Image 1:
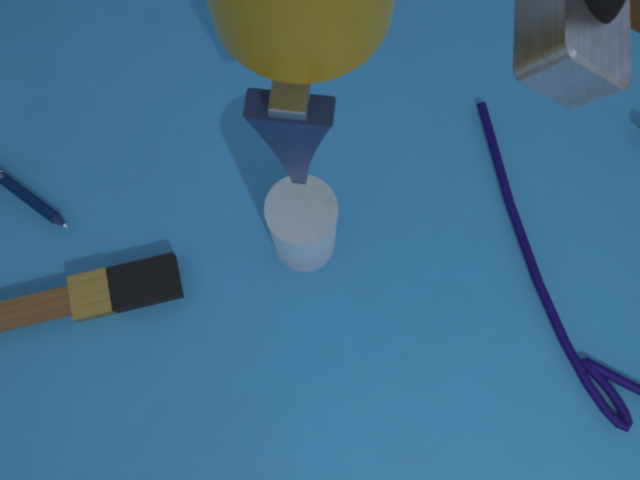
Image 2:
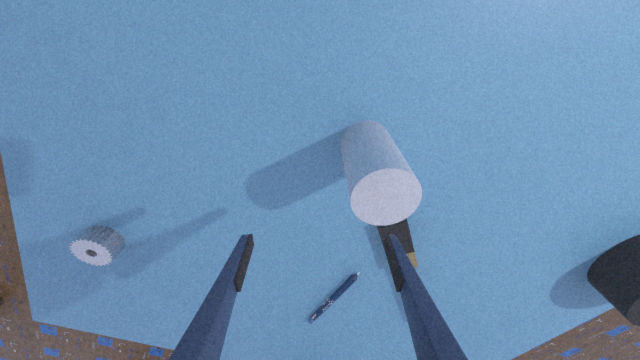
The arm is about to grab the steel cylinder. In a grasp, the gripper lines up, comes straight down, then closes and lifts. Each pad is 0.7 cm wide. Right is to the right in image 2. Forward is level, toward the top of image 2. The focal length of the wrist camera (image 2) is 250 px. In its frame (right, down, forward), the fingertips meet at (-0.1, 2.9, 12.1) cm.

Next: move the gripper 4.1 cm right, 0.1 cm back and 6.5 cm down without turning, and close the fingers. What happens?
It's held firmly, and lifts cleanly.
